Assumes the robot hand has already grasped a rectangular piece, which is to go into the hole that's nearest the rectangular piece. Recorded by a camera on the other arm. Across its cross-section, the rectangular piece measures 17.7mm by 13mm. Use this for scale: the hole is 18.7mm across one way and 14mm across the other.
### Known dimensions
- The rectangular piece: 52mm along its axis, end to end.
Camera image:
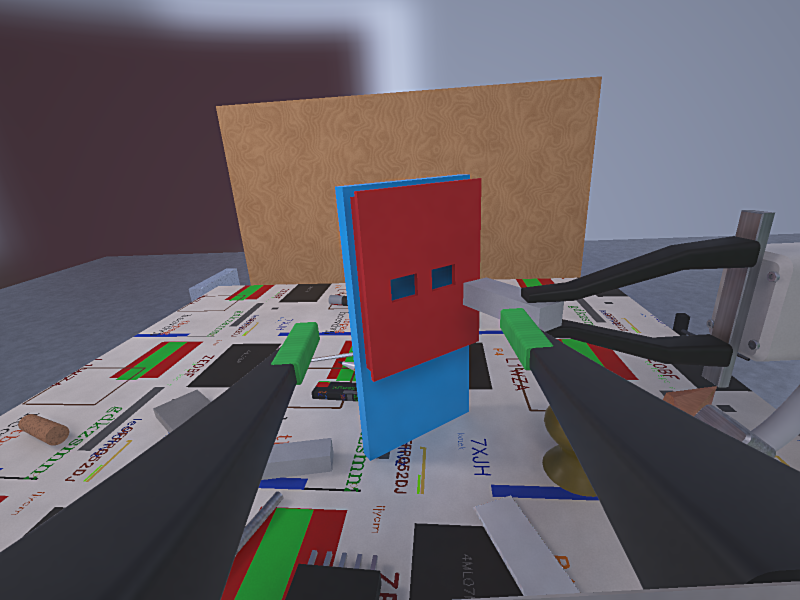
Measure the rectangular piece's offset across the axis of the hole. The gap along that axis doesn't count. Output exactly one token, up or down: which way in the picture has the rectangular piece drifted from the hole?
down
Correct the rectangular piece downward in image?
No
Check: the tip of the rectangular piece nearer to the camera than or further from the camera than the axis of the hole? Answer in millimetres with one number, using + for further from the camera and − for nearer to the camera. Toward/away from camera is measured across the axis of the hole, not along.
4
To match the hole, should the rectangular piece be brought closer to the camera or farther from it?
Closer
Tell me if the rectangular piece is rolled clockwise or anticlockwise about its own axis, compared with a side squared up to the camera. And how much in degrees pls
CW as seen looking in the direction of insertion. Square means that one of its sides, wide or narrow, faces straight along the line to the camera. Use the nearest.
Anticlockwise, 25.0°
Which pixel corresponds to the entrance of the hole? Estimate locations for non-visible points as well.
(443, 277)
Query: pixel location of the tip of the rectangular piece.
(474, 290)
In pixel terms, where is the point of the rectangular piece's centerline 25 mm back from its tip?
(507, 302)
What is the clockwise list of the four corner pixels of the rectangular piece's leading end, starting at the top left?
(463, 282), (486, 277), (485, 298), (463, 304)
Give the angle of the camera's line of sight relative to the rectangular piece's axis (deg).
46.8°
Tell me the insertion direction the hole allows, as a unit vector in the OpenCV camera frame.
[-0.55, -0.26, 0.80]
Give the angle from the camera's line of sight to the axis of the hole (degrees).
42.0°
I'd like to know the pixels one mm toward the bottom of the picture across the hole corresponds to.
1.6
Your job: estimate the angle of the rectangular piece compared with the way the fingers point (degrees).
58.6°
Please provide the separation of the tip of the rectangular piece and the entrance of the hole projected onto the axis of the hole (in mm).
25 mm
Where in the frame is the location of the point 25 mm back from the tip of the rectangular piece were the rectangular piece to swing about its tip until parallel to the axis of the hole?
(507, 302)
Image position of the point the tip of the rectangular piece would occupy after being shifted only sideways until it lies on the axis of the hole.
(471, 286)
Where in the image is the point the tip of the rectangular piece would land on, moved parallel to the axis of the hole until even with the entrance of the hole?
(446, 281)
